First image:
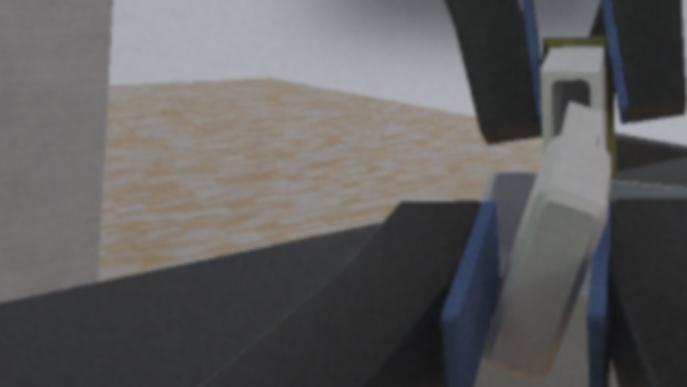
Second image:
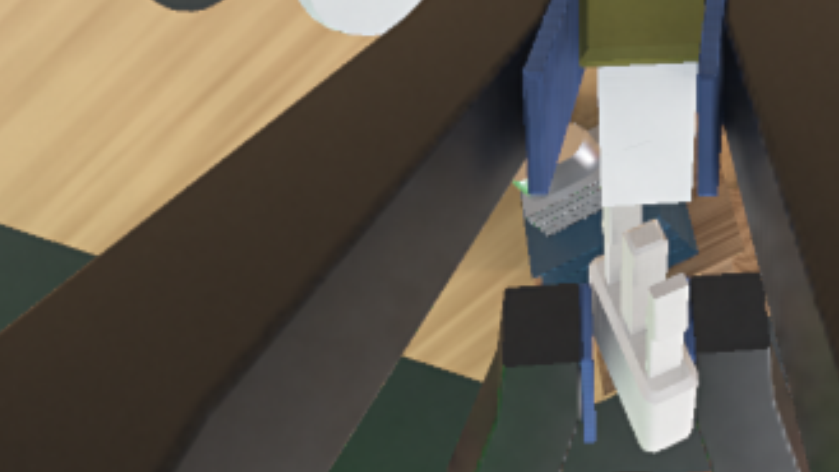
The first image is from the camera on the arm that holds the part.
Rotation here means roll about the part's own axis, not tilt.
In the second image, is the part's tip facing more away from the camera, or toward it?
Toward
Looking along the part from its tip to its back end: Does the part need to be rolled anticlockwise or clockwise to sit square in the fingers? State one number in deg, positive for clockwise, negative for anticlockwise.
21
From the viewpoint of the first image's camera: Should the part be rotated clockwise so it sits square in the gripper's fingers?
No
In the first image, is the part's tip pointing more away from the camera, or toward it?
Away
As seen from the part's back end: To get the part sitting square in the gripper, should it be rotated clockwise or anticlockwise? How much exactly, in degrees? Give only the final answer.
Anticlockwise, 21 deg
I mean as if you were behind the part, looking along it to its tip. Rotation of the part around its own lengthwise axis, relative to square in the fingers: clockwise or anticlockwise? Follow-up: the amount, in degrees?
Clockwise, 21 deg
